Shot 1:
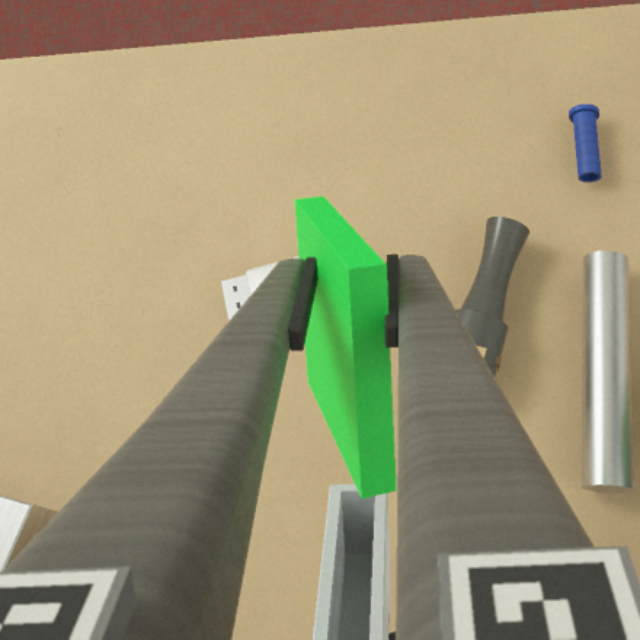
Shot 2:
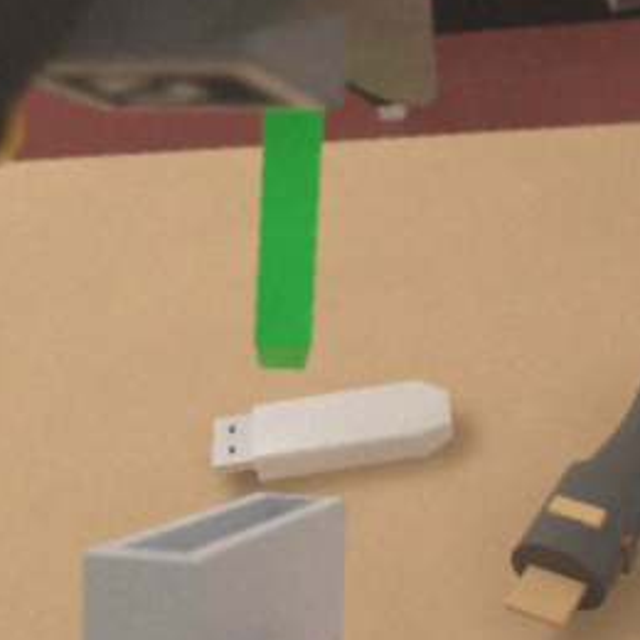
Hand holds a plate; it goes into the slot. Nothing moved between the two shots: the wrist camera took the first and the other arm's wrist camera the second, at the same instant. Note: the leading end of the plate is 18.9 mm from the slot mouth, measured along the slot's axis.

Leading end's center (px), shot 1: (347, 430)
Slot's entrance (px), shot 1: (352, 576)
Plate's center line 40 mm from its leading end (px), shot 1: (336, 253)
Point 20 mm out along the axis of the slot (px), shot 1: (347, 494)
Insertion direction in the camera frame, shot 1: [0.02, 0.94, 0.35]
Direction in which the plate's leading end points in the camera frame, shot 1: [0.03, 0.96, 0.26]
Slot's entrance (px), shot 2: (234, 520)
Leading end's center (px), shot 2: (282, 358)
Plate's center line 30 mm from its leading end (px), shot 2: (293, 129)
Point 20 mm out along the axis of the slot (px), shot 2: (238, 352)
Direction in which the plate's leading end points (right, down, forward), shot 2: [-0.05, 1.00, 0.06]
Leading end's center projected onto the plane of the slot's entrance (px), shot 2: (278, 499)
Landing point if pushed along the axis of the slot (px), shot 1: (351, 502)
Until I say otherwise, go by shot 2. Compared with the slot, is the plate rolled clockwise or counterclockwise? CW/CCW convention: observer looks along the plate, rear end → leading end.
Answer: Counterclockwise
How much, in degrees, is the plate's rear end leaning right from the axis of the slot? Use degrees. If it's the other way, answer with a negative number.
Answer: 1
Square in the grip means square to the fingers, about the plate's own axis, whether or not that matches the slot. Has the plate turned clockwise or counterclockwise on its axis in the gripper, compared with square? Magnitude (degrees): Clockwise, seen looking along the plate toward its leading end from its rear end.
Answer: Counterclockwise, 17°
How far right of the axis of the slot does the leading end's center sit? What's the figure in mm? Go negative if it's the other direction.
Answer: 5.5
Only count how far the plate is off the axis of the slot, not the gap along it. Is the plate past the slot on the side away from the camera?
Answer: Yes
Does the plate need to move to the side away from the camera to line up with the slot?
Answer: No
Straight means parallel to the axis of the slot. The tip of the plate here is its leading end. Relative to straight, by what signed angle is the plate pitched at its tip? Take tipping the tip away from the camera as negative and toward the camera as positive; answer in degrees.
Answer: +5°
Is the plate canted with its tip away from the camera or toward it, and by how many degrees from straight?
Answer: Tip toward the camera, 5°
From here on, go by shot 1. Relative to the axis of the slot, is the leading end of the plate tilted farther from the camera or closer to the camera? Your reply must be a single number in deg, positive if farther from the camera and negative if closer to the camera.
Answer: -5
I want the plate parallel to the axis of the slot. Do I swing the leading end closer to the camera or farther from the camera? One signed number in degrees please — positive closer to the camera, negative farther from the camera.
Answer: -5
